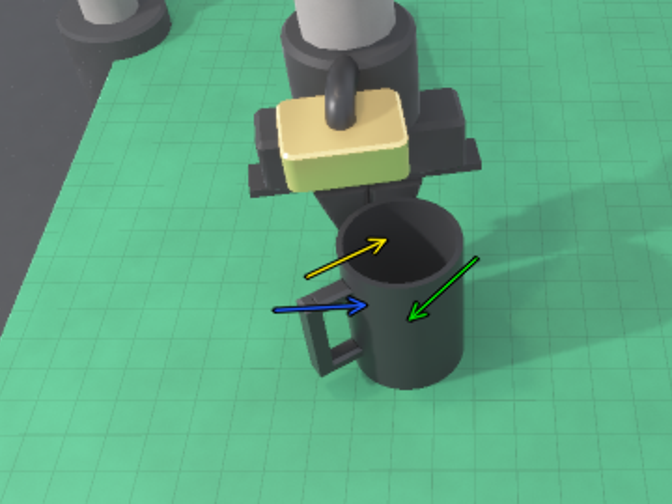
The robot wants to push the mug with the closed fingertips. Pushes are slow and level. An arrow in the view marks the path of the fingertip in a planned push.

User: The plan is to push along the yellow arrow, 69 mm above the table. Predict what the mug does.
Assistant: It slides, and turns clockwise by about 40° (seen from above).

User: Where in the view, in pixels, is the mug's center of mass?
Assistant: [395, 307]

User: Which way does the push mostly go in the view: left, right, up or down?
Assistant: right
